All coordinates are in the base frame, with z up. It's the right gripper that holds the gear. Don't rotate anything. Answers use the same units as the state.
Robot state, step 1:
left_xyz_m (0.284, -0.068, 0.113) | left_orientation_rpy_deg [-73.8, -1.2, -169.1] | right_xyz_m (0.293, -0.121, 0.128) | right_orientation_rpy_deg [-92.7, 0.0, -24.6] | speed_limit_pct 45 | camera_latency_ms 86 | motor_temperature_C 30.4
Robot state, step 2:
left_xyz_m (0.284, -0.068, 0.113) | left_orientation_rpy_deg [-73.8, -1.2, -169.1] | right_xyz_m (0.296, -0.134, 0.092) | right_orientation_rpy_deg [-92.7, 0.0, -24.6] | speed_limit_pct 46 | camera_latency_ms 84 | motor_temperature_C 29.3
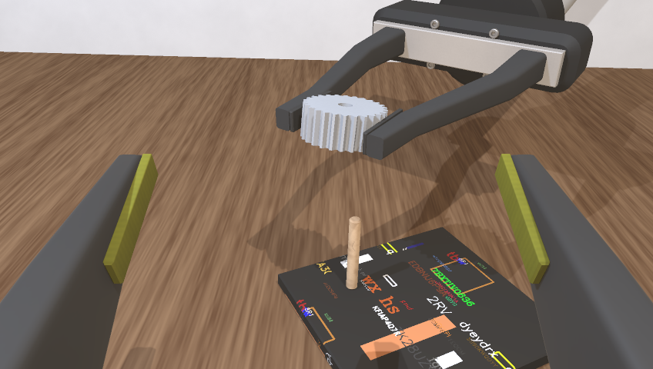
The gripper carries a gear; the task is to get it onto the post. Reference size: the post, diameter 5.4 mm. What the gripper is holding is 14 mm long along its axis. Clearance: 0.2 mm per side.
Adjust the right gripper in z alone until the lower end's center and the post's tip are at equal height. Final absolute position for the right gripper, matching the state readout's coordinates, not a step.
(0.296, -0.134, 0.052)

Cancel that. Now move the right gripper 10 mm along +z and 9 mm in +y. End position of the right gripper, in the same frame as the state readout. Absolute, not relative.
(0.296, -0.125, 0.102)

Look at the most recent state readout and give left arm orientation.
[-73.8, -1.2, -169.1]
